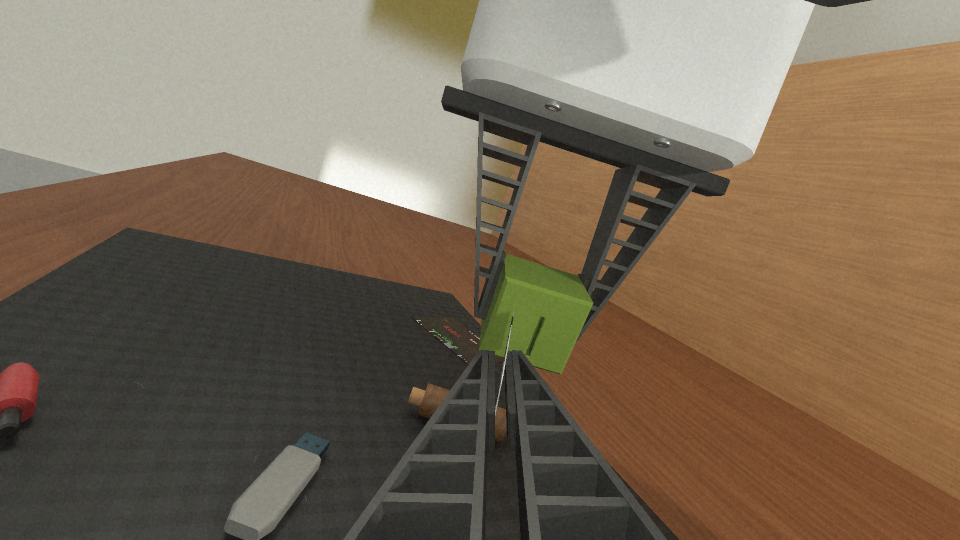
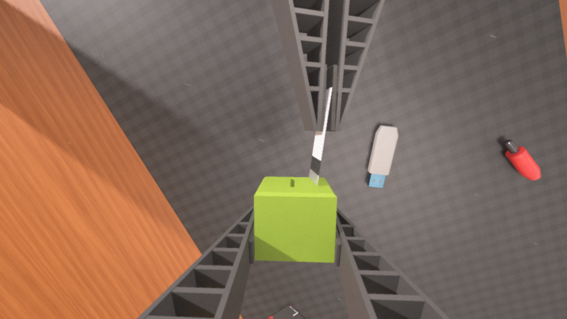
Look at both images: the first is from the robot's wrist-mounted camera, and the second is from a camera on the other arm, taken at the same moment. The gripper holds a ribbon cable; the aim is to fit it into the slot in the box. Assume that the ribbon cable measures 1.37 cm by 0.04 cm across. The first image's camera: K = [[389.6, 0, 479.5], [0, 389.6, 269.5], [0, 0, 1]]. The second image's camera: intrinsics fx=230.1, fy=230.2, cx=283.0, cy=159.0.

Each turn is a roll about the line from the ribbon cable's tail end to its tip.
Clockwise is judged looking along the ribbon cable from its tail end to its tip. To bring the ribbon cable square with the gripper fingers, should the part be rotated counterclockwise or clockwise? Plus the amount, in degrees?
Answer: counterclockwise, 10°

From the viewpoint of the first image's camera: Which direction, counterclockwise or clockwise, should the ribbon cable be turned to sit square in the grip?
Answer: counterclockwise

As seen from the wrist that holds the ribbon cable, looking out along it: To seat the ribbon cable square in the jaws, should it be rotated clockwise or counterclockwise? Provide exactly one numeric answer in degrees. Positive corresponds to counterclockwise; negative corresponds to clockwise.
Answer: 10
